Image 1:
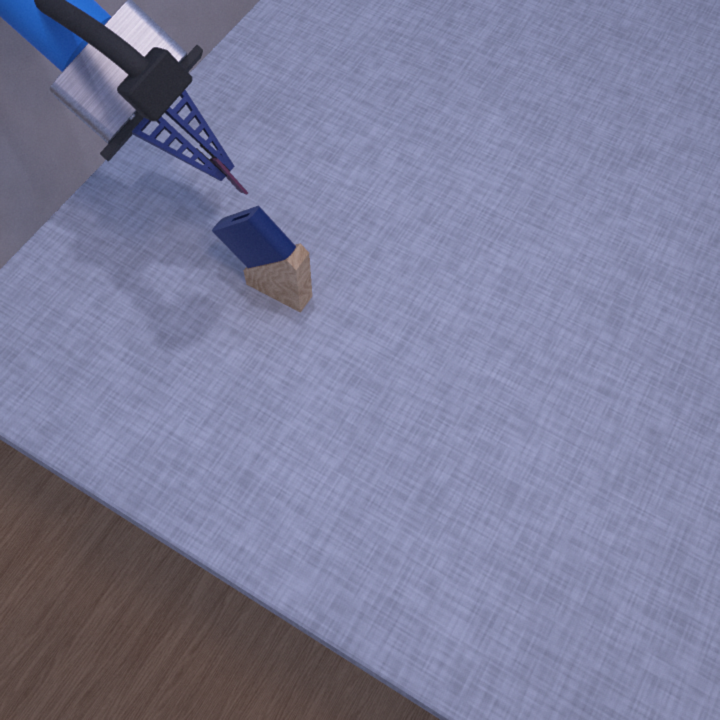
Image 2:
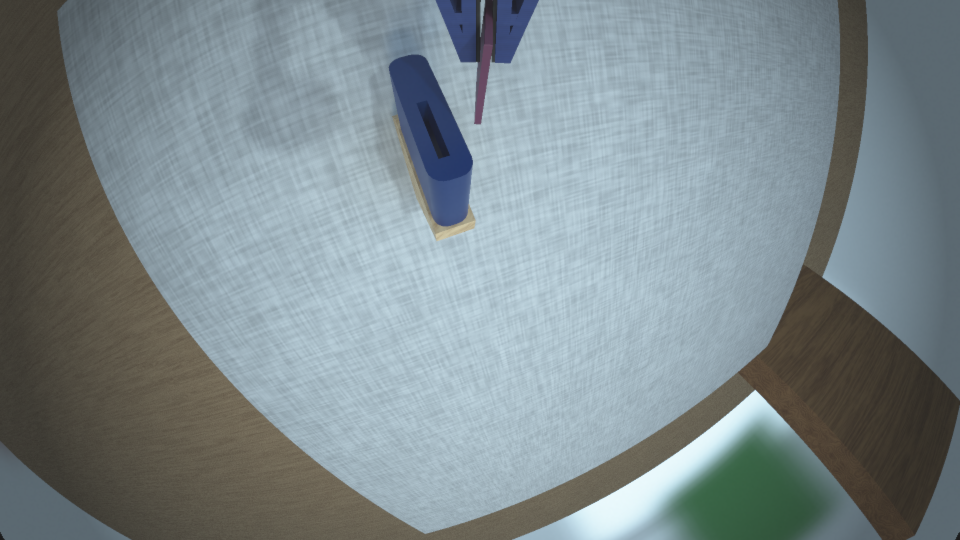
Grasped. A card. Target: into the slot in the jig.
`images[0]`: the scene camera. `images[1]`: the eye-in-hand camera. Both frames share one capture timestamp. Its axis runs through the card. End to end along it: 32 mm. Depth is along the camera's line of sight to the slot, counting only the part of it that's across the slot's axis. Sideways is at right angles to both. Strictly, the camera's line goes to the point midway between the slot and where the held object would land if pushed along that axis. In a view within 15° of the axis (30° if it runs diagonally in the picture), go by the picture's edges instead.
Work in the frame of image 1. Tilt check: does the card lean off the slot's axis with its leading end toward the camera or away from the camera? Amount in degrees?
0°
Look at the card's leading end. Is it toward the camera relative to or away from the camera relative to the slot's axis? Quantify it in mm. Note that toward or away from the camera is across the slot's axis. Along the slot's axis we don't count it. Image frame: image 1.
Away, 8.1 mm
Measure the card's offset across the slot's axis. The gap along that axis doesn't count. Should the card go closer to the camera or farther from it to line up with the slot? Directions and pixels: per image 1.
Closer
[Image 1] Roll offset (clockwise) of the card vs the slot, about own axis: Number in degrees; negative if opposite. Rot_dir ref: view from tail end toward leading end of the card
23
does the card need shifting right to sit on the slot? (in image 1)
no
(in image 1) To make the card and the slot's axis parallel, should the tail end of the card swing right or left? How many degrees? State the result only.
Left, 1°
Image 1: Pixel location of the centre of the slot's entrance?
(240, 217)
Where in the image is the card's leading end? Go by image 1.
(243, 192)
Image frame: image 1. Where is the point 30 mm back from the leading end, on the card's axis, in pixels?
(215, 161)
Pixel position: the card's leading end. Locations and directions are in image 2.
(478, 96)
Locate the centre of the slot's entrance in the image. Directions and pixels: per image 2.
(432, 127)
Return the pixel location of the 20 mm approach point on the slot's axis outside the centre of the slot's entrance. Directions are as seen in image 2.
(429, 87)
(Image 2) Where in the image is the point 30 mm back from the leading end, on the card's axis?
(488, 24)
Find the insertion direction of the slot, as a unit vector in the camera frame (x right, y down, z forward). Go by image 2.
[-0.07, 0.24, 0.97]
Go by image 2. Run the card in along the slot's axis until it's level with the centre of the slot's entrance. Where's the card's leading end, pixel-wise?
(476, 114)
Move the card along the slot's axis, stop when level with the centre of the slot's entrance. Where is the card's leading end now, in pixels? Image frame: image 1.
(252, 202)
